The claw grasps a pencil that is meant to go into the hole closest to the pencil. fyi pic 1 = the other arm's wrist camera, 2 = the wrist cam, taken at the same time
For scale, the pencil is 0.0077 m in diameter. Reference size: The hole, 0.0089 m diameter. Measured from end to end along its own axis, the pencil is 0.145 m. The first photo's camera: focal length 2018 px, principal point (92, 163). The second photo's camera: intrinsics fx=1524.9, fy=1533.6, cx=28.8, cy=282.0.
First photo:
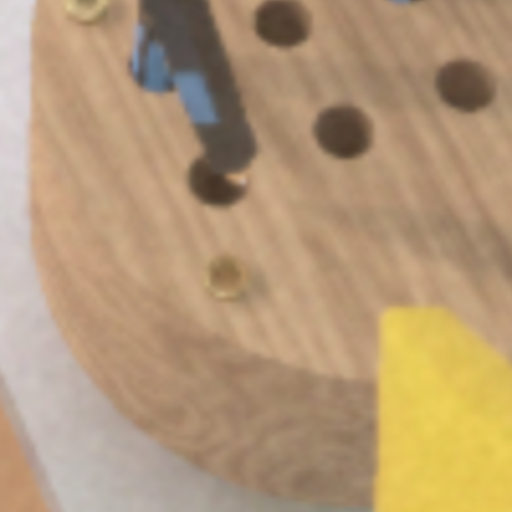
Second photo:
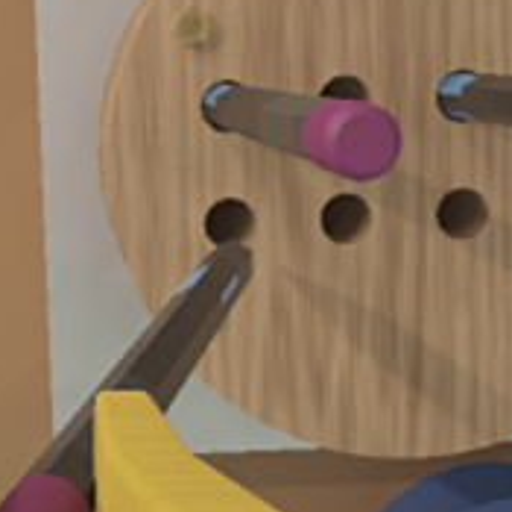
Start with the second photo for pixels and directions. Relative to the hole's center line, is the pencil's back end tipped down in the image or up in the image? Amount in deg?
3° down

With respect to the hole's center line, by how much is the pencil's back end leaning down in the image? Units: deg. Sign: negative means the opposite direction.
+3

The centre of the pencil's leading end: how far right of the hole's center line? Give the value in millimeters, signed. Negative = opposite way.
+1.5

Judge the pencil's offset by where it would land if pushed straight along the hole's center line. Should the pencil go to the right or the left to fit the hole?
It should go to the left.

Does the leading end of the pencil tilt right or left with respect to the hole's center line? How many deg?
15° right

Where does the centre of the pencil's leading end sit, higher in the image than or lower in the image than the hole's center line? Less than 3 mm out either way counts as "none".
lower
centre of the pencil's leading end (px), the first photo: (241, 181)
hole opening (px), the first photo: (218, 179)
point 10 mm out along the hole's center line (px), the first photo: (224, 144)
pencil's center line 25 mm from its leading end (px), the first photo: (217, 116)
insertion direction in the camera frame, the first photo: [-0.03, 0.47, 0.88]
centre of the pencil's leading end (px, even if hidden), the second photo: (242, 248)
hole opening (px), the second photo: (230, 223)
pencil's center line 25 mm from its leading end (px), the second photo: (221, 277)
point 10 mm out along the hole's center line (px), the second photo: (237, 230)
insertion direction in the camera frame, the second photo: [0.00, -0.15, 0.99]
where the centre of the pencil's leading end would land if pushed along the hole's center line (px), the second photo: (238, 245)
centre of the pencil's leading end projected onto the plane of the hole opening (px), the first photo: (238, 197)
